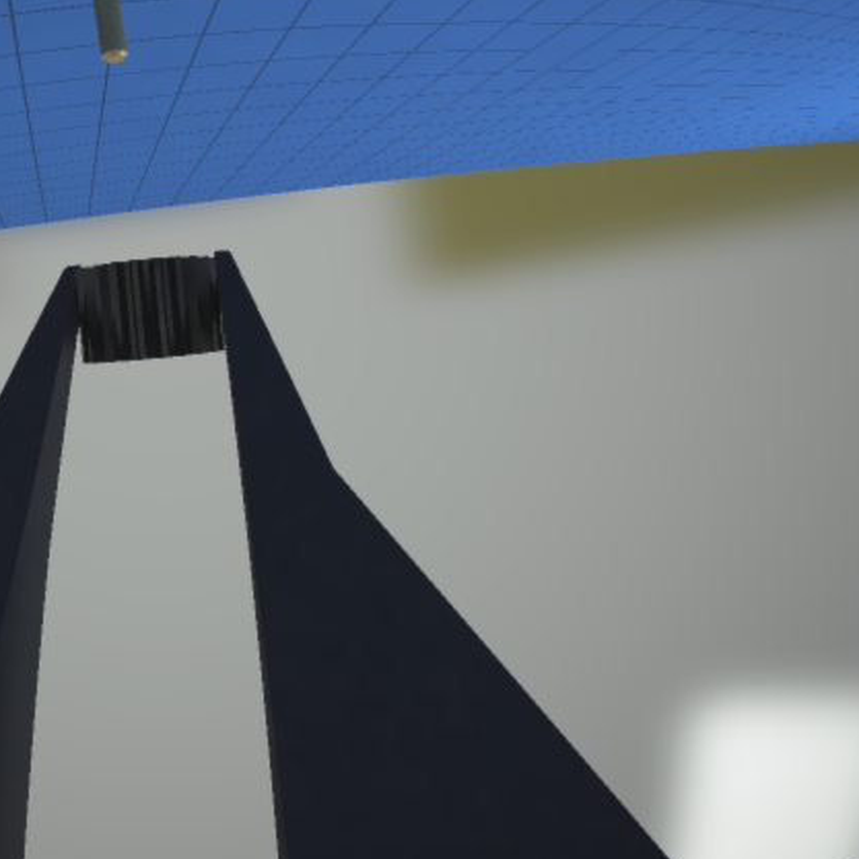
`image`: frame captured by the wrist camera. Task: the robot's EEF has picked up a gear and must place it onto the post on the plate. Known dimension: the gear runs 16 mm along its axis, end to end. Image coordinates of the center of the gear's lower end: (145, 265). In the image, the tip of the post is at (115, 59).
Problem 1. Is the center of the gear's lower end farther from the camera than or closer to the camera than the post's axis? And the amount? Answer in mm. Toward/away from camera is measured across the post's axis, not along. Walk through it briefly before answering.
Leading end at (145, 265), post at (115, 59)
Gap along the axis ≈ 39.3 mm
Pushed straight on, it lands at (114, 58)
Its miss has a component of 1.0 px closer to the camera
Scale that way ≈ 1.92 px/mm
Offset = 1.0 / 1.92 = 0.5 mm
So: 0.5 mm closer
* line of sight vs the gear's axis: 85 deg
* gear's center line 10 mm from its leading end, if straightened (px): (153, 321)
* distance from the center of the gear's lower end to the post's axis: 0.5 mm
